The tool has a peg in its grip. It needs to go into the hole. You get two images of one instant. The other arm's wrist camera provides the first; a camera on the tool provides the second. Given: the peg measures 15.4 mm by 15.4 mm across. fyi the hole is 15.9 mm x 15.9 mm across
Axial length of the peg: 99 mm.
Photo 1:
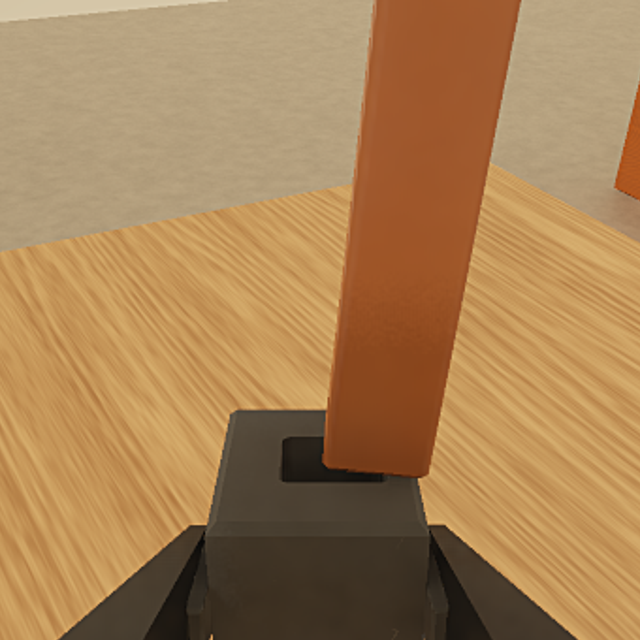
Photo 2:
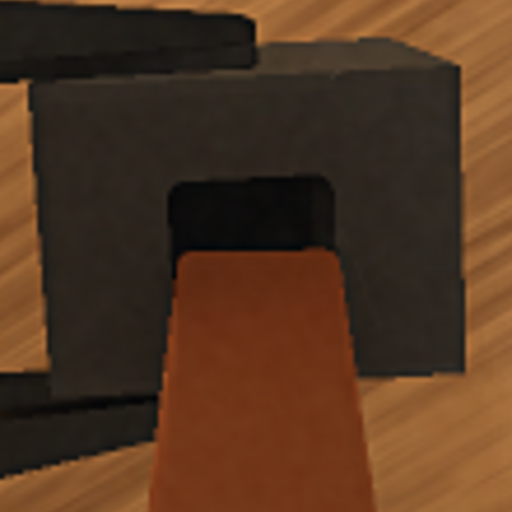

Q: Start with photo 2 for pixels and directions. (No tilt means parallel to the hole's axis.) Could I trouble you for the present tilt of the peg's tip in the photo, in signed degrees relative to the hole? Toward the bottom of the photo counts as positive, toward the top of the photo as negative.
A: -6°
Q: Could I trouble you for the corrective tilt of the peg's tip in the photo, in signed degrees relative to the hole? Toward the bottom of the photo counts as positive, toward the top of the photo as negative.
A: +6°
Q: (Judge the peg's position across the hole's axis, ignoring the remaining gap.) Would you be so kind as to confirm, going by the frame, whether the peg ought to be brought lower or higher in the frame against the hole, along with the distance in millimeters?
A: Higher, 6.1 mm
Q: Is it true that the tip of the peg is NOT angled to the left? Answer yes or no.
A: yes
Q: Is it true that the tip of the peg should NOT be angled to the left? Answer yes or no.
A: no
